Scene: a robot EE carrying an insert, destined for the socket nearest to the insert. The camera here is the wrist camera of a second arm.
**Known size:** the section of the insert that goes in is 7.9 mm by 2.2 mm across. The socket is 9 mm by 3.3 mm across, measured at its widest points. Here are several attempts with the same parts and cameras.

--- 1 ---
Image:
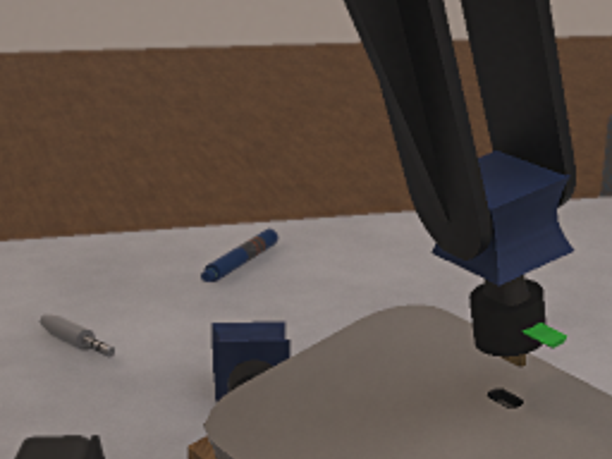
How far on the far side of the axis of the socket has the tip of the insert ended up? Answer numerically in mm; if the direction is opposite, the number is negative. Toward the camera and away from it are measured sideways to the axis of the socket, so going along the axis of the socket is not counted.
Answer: 4.3
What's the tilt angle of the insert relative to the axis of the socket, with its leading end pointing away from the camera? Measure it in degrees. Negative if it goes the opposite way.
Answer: -2
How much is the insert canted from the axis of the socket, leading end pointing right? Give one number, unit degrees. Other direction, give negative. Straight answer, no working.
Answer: -5
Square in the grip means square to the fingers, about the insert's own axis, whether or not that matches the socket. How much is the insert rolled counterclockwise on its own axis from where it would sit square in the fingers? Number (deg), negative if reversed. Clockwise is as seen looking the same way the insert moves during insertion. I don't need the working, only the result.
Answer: 0
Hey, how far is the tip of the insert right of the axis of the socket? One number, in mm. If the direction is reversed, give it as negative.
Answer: 3.2
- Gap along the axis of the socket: 6.3 mm

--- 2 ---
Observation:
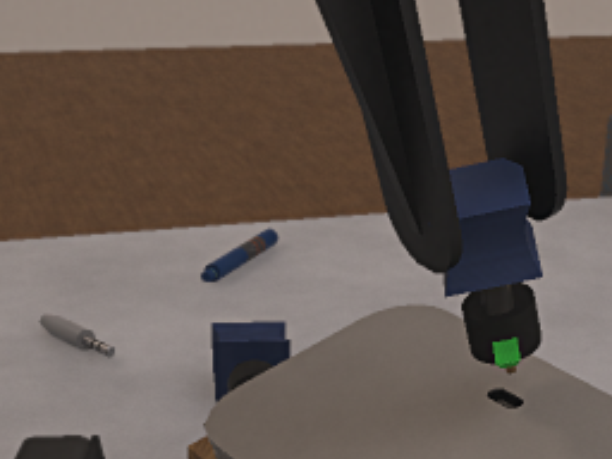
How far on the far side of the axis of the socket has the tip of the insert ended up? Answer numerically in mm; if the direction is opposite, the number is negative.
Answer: 3.0
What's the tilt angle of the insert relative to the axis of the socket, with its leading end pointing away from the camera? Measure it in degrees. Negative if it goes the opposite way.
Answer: 0
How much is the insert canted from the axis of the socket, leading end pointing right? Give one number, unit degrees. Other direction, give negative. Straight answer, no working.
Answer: 0
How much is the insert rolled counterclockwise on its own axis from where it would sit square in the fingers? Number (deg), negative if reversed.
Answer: -31
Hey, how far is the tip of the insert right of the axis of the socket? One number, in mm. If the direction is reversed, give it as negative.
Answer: 2.5
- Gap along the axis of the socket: 6.3 mm

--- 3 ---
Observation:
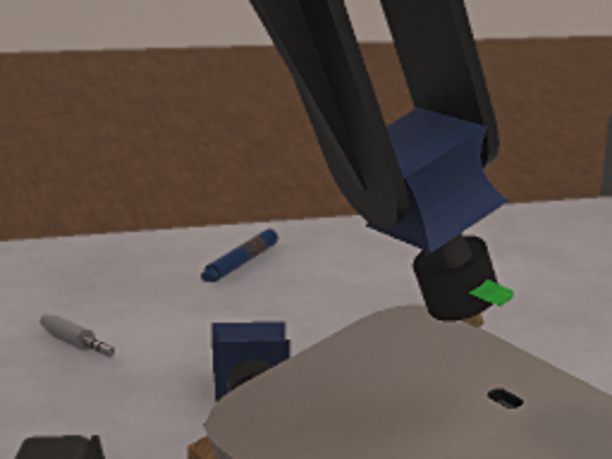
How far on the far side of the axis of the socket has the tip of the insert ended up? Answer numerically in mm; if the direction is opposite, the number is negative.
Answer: 2.2
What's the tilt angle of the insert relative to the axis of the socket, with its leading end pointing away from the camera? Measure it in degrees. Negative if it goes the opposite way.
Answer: 1
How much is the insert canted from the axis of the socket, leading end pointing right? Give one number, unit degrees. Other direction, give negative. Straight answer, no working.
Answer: 5
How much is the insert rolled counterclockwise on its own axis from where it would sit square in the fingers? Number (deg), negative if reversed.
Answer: 0
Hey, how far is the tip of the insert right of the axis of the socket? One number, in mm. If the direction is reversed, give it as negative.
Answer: -3.8
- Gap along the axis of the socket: 19.1 mm

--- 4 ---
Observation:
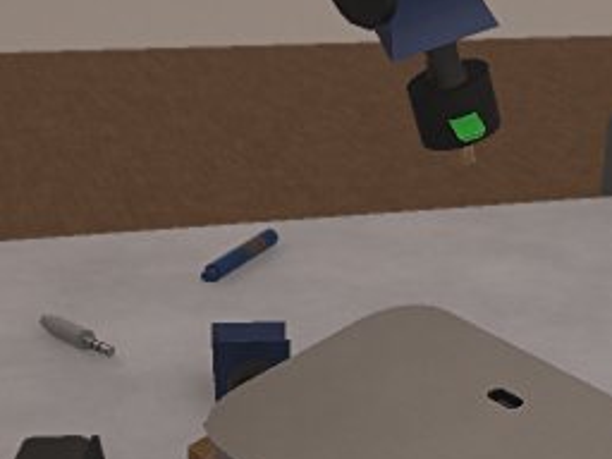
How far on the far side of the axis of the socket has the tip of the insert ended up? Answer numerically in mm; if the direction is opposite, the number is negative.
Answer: 0.2
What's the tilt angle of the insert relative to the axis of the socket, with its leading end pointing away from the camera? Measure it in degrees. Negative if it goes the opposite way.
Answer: -1
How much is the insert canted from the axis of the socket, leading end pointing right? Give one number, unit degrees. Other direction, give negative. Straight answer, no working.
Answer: 3
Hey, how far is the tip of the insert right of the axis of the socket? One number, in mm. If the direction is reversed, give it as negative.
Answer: 2.1
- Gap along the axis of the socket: 54.5 mm

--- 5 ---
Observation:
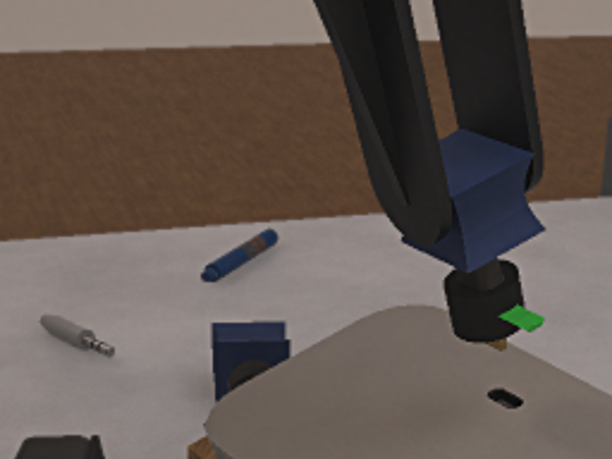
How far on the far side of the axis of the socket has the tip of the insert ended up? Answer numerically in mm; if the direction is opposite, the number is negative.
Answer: 0.0
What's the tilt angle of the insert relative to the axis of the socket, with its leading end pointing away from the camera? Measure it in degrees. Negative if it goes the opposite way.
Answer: 0
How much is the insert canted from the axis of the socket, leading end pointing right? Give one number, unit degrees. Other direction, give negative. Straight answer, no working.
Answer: 0
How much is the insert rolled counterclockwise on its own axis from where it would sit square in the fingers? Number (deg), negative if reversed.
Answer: 0
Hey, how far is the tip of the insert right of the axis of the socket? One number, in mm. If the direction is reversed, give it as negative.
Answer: 0.0
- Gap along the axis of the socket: 13.8 mm

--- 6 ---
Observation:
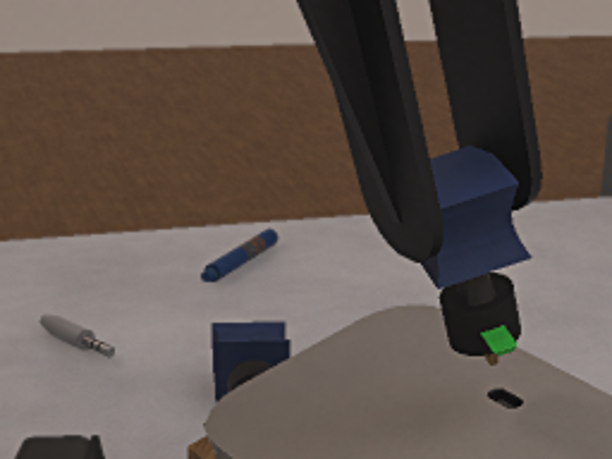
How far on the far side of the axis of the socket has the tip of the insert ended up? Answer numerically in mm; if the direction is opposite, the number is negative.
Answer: 0.8
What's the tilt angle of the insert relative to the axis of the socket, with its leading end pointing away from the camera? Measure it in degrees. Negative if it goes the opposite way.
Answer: 0
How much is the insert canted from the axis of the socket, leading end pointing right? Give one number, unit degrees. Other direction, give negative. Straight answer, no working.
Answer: 0
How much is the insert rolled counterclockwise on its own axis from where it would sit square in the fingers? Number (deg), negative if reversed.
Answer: -20
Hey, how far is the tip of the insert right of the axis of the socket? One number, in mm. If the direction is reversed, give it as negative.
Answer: -1.4
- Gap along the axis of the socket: 10.6 mm

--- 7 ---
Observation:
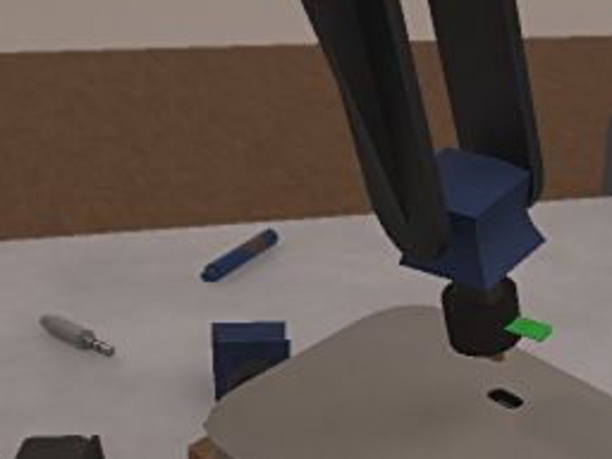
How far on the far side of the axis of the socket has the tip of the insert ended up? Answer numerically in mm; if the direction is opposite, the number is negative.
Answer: 1.2
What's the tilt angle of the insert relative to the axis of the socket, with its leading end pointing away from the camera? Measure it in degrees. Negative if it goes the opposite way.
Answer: 3
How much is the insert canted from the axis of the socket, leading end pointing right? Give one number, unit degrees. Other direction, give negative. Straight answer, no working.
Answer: -2
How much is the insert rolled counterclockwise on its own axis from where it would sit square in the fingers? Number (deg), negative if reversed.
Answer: 14
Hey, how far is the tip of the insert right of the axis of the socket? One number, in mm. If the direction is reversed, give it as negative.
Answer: -1.5
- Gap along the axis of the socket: 10.5 mm
